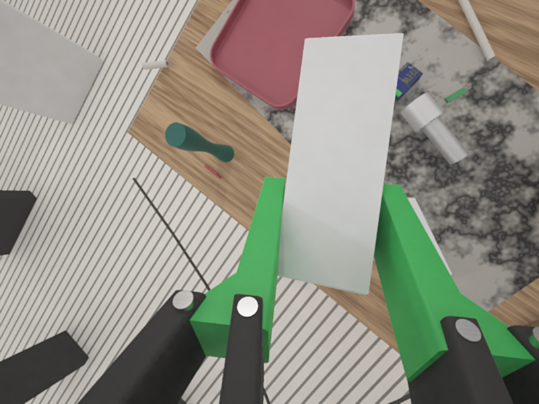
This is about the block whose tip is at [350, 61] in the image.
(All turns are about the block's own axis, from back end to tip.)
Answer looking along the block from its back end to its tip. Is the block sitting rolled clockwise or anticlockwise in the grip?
Anticlockwise

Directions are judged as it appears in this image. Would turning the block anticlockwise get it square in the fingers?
No

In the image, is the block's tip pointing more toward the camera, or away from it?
Away
